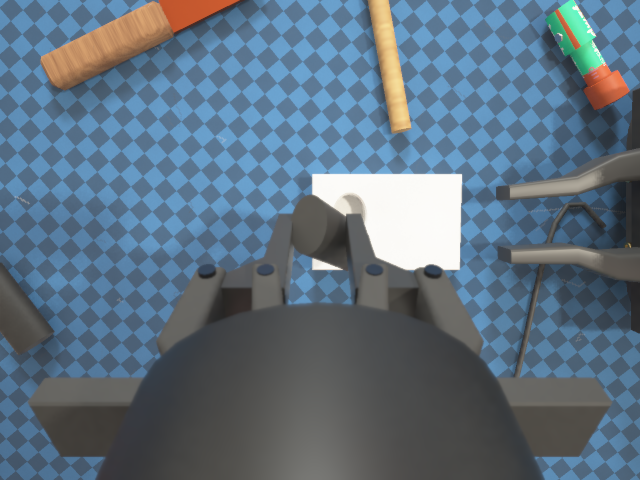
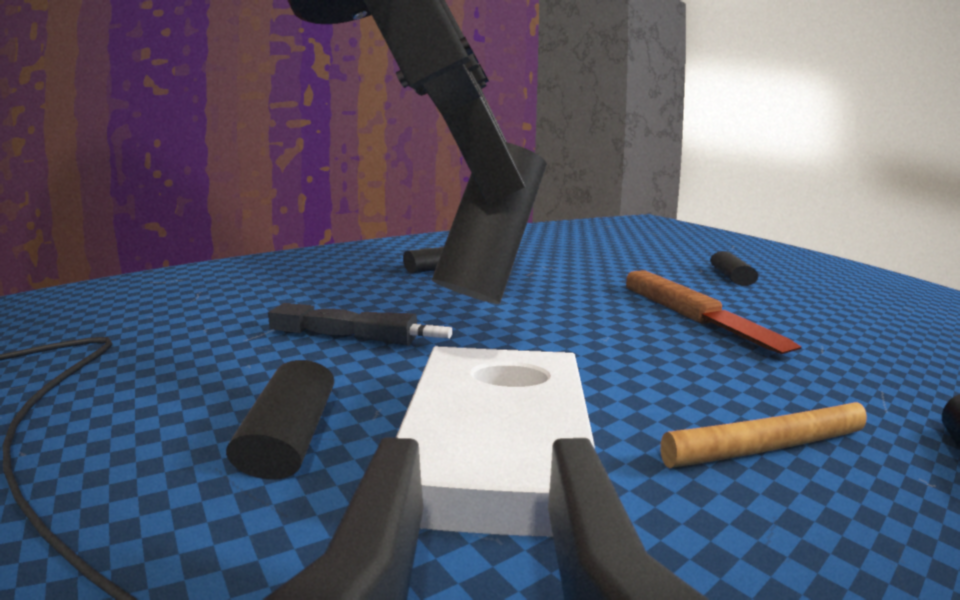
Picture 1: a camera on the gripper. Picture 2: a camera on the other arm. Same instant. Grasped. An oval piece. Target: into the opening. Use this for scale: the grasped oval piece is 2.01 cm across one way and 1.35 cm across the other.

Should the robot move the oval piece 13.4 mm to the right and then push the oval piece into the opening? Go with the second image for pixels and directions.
No. Swing the oval piece's back end 17.2° to the left and 26.2° nearer to the camera, pivoting on its leading end. Then make that move, and push it straight in.
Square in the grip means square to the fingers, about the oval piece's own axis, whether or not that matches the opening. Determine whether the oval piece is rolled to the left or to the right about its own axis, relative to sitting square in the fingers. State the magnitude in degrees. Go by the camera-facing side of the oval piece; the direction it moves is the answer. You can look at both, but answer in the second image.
4.1° left
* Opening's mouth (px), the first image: (349, 217)
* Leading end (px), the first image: (356, 249)
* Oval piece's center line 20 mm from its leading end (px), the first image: (337, 239)
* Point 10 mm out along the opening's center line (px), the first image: (351, 217)
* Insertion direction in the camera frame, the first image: [0.00, -0.07, 1.00]
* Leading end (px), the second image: (465, 291)
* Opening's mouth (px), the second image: (510, 373)
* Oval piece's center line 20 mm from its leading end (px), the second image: (488, 225)
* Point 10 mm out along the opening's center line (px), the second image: (512, 342)
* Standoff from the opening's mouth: 24.6 mm
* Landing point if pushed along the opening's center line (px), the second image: (464, 372)
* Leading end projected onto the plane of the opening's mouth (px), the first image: (351, 244)
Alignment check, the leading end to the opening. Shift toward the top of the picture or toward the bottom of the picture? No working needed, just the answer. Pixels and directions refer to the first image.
Up
